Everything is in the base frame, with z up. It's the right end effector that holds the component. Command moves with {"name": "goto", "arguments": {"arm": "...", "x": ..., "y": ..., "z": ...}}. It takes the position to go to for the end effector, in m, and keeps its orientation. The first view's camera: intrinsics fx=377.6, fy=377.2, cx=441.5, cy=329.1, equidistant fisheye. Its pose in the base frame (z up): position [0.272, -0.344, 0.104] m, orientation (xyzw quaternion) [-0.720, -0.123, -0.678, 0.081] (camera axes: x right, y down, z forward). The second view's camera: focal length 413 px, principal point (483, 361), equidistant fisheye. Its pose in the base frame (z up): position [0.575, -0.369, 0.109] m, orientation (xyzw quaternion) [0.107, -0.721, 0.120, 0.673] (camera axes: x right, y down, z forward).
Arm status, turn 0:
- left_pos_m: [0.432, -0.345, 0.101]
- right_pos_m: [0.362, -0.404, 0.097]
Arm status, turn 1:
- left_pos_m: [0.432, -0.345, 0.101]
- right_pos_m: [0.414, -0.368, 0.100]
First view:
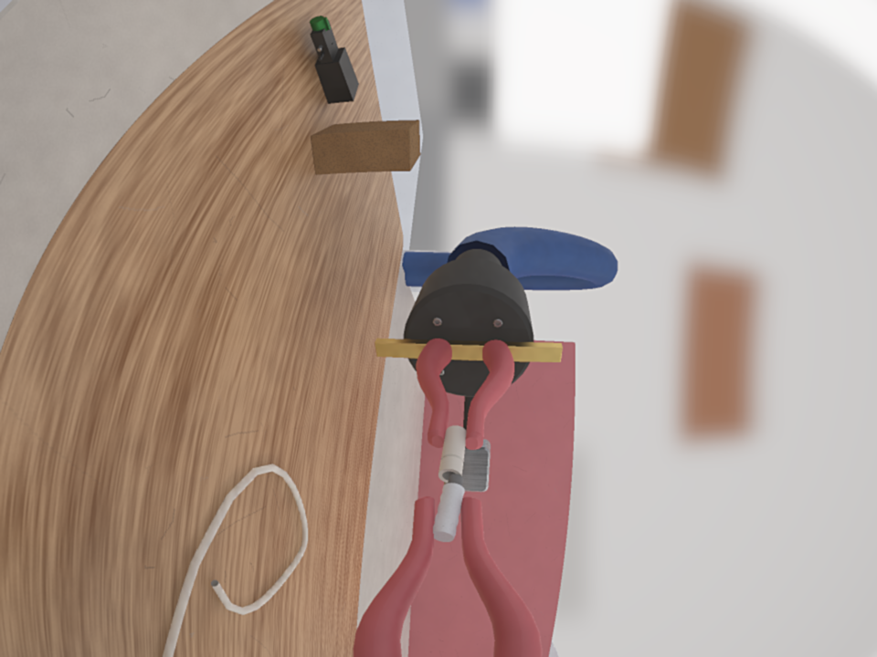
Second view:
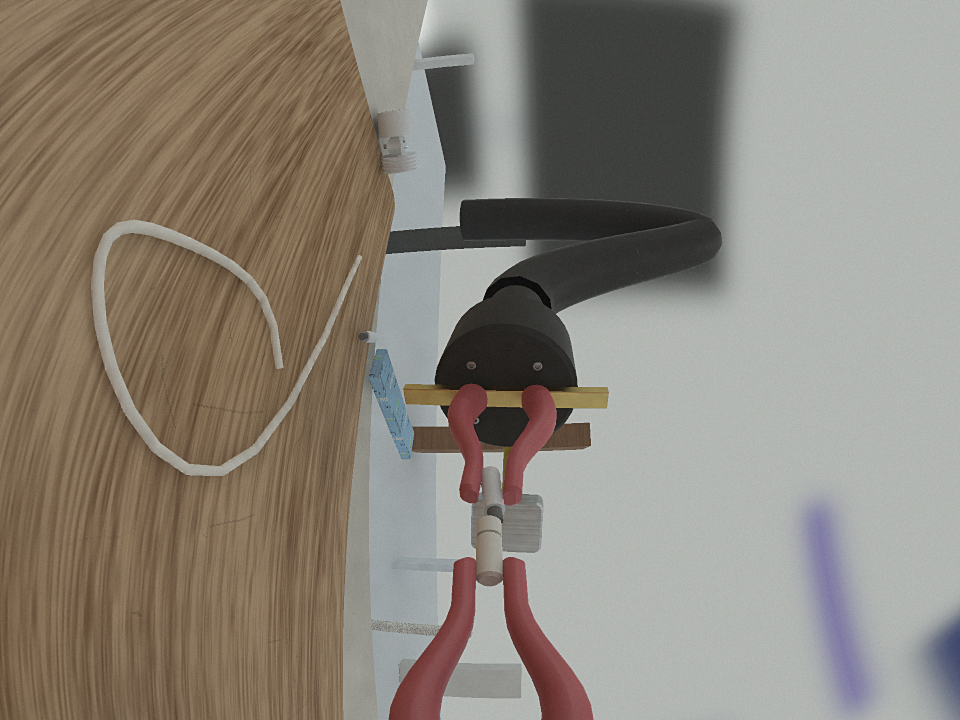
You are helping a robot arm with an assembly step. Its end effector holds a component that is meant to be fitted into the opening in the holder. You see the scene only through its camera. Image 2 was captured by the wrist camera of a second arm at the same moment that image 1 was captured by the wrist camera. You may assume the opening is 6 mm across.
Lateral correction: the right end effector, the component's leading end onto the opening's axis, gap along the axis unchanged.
{"name": "goto", "arguments": {"arm": "right", "x": 0.414, "y": -0.368, "z": 0.097}}
